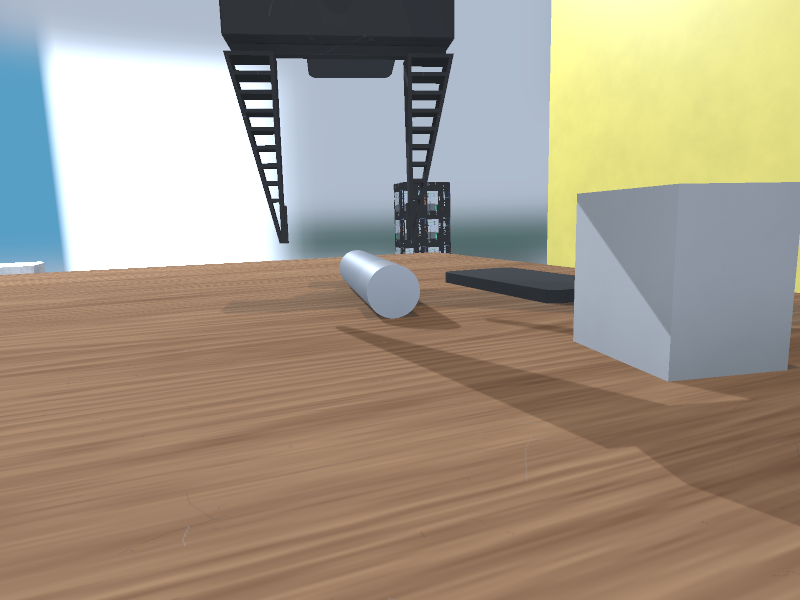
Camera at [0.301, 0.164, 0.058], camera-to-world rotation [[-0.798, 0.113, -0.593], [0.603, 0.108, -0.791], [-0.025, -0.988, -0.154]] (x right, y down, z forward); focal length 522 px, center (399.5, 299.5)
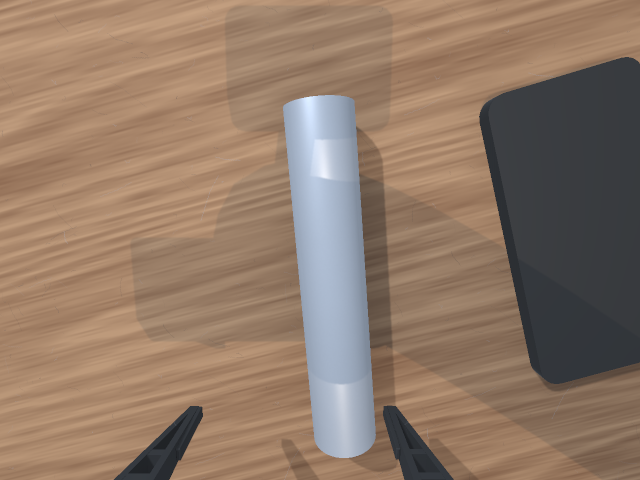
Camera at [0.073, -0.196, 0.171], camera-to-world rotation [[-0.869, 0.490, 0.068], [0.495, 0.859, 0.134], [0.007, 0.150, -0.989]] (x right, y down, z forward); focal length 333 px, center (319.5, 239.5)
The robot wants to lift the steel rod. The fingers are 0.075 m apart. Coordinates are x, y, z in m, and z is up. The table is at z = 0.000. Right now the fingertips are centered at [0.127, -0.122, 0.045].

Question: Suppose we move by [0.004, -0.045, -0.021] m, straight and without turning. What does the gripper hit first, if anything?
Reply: The steel rod

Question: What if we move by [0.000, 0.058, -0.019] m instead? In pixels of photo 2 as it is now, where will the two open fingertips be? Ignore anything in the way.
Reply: [279, 478] and [430, 477]

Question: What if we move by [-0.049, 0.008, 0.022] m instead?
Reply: [314, 407] and [532, 407]
